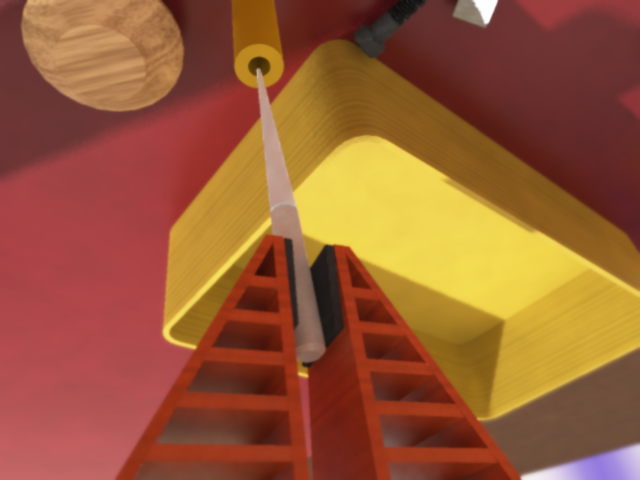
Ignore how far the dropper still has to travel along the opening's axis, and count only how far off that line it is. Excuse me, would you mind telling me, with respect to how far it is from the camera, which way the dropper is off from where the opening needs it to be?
Too far from the camera

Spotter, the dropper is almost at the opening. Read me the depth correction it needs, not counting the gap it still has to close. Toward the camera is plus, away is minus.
+1.0 mm

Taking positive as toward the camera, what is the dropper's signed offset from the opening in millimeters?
-1.0 mm

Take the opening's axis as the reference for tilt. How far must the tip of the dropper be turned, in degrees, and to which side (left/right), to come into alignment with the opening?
3 degrees, right

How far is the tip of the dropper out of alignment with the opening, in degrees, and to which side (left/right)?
3 degrees, left
